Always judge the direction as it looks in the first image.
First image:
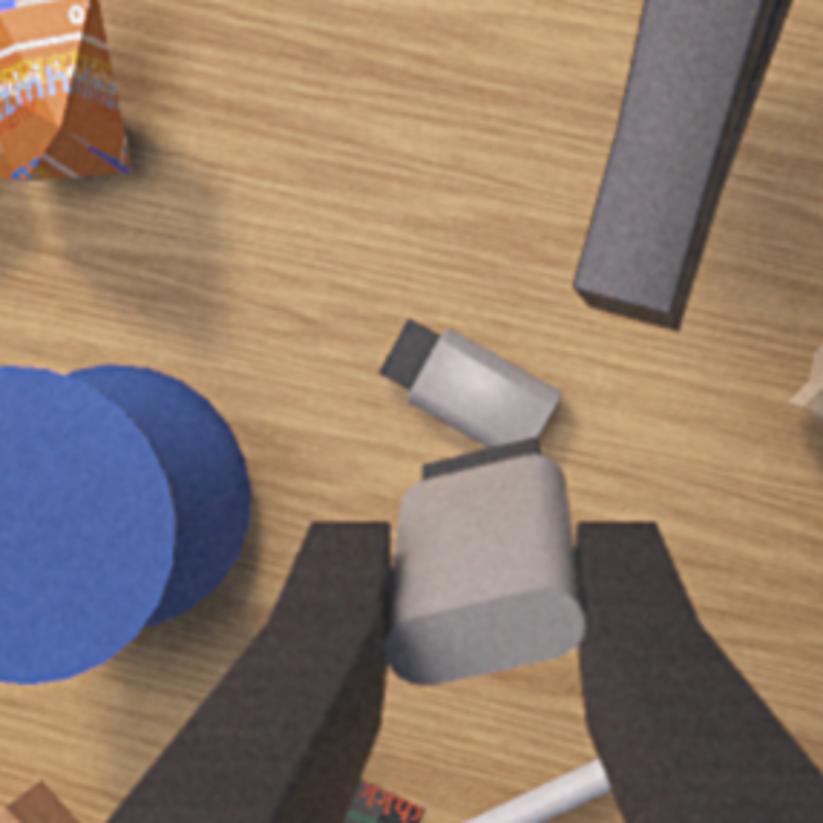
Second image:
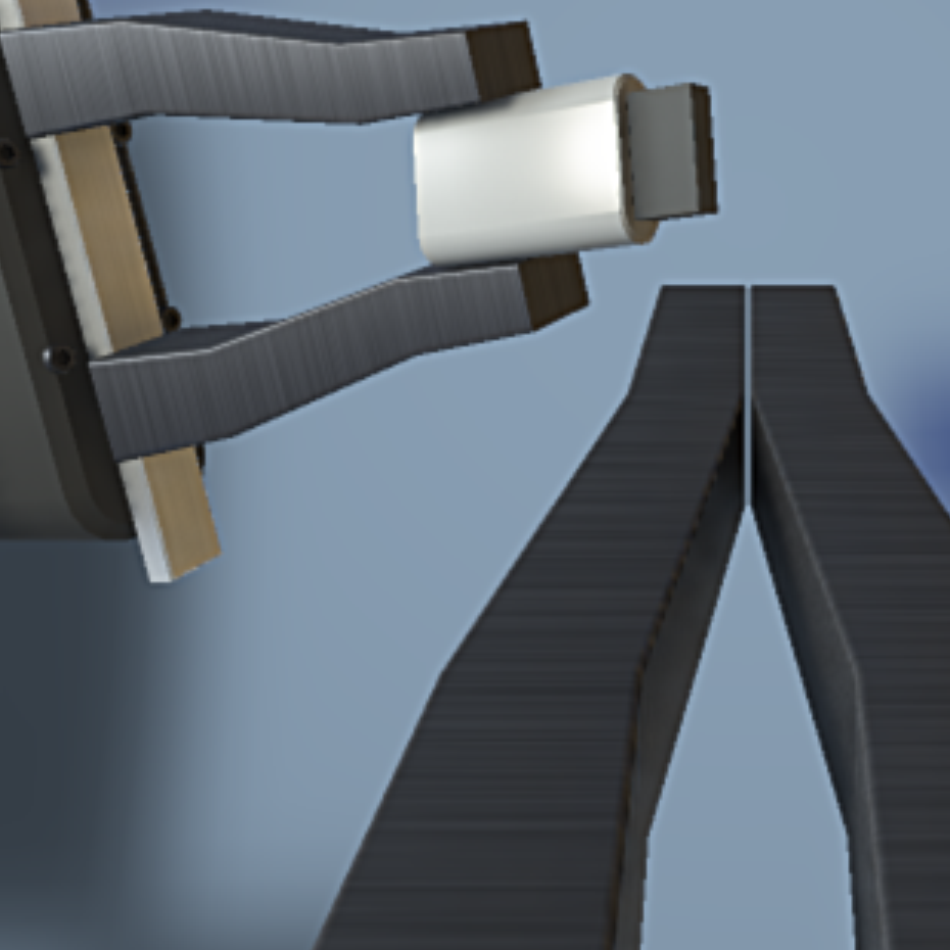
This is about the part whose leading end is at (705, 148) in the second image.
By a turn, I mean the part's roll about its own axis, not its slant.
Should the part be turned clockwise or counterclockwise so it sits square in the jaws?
Clockwise
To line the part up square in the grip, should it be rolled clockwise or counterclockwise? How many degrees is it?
Clockwise, 15.1°
